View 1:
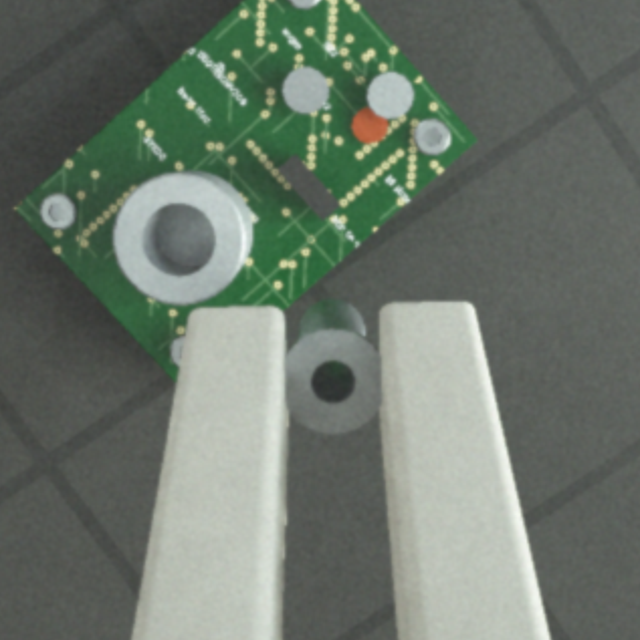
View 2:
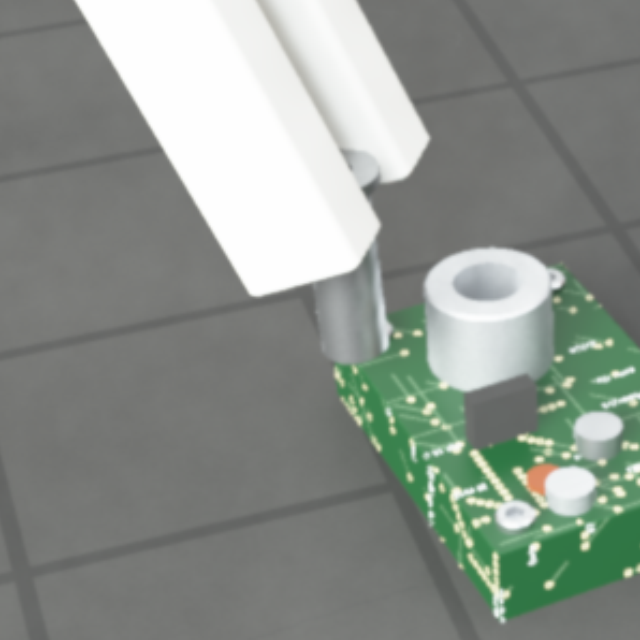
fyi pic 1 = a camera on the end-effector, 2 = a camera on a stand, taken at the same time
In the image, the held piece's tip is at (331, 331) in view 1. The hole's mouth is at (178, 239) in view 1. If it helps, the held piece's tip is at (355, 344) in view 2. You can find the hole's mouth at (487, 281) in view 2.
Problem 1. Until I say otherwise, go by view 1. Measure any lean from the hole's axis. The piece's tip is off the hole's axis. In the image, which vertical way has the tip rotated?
Up
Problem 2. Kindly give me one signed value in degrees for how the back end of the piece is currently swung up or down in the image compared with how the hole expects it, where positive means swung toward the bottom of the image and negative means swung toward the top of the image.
+2°
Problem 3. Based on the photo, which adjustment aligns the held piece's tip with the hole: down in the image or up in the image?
Up
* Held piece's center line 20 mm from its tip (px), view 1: (332, 360)
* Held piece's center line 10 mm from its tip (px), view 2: (348, 291)
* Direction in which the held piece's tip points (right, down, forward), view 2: [0.02, 0.84, 0.54]
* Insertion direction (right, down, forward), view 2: [-0.01, 0.84, 0.54]
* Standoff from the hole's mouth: 1.6 mm
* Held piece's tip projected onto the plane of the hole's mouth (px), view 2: (355, 353)
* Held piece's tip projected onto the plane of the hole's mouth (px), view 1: (331, 329)
